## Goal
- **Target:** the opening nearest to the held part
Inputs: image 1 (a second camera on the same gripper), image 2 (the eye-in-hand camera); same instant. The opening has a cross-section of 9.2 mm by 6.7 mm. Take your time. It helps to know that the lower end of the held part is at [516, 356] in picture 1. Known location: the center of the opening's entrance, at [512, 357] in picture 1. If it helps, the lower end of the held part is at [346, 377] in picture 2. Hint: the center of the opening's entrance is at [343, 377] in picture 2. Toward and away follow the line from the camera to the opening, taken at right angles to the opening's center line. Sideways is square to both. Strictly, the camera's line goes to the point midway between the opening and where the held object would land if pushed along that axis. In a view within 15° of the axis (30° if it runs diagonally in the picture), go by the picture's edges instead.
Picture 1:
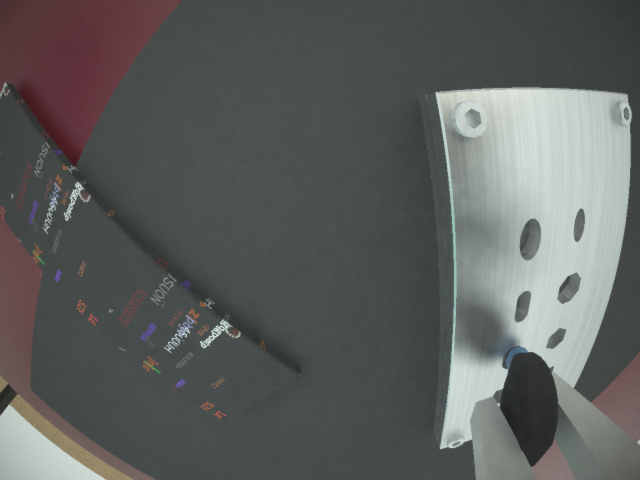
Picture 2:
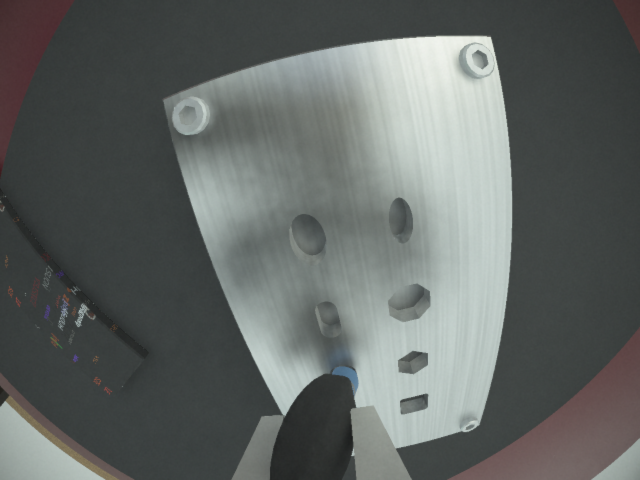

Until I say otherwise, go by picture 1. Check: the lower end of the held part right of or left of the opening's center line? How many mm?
1.3 mm right

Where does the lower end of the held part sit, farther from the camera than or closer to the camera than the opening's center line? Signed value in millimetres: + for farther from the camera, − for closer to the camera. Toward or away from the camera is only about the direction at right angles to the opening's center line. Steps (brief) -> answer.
Picture 1: leading end at [516, 356], opening at [512, 357]
Picture 2: leading end at [346, 377], opening at [343, 377]
Let g be the gap along the axis, d the offset away from picture 1's camera, and s the offset to the right in picture 1
s ≈ 1.3 mm
In picture 1 it looks 0.7 mm out along the axis: 0.84 g + 0.54 d = 0.7
In picture 2 it looks 0.6 mm across the axis (right is positive): 0.63 d + 0.78 s = 0.6
Solving: g = 1.3 mm, d = -0.7 mm
So: -0.7

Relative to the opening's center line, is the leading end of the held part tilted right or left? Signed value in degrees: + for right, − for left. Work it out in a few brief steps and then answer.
Leading end at [516, 356]
30 mm back along its center line: [529, 449]
If it were straight, that would be at [569, 435]
The difference has a component of 40.7 px left
At about 4.45 px/mm, that's 40.7 / 4.45 = 9.1 mm
Its rear end leans asin(9.1 / 30) = 18° that way, so its leading end points right
So: 18

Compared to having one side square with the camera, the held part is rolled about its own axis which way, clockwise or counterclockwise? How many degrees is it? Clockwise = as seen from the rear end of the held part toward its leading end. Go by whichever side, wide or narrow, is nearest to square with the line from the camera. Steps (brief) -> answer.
Across its leading end, its midline runs from [507, 357] to [526, 356]
Square to the camera, that would run from [507, 359] to [526, 353]
So it's rolled about 21° clockwise
So: 21 deg clockwise

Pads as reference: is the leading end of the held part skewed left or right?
right

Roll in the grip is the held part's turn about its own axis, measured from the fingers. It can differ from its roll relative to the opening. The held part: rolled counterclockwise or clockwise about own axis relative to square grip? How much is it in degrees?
0 deg
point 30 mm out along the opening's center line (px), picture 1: [563, 435]
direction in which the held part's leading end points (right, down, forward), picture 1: [0.34, -0.42, 0.84]
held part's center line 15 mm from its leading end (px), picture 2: [326, 427]
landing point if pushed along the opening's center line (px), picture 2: [346, 373]
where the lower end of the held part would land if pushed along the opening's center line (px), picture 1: [514, 354]

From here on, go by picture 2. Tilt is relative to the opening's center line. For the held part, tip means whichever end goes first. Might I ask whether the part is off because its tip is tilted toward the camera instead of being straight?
Yes

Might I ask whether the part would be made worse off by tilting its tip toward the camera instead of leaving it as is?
Yes
